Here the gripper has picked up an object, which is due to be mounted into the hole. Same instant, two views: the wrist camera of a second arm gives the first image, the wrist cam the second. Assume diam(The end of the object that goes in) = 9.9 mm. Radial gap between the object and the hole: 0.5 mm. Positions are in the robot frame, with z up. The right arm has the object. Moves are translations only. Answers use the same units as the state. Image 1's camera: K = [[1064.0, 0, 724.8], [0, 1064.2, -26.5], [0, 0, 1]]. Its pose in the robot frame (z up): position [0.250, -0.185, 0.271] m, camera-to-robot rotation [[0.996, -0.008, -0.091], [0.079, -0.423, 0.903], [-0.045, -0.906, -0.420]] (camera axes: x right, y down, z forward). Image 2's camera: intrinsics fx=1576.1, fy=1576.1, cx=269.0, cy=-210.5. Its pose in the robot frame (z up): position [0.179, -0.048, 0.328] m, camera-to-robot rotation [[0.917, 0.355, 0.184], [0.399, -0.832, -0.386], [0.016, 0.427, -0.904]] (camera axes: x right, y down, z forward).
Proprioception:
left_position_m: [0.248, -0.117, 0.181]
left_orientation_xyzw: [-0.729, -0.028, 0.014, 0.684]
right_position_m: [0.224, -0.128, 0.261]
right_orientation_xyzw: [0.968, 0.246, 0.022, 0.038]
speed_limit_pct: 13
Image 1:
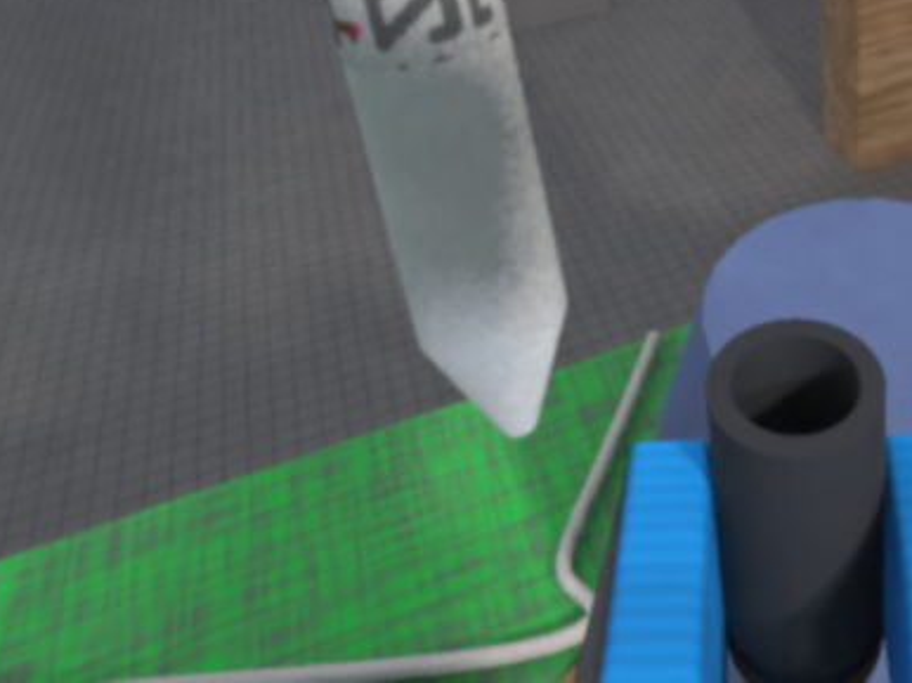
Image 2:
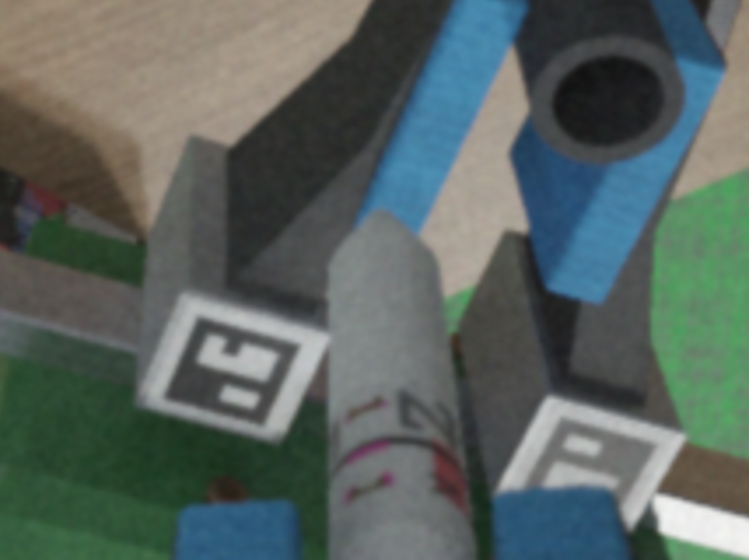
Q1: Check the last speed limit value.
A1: 13%

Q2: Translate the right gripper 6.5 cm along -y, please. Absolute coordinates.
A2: [0.224, -0.193, 0.261]

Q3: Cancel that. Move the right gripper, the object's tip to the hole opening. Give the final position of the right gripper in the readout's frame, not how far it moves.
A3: [0.243, -0.114, 0.251]
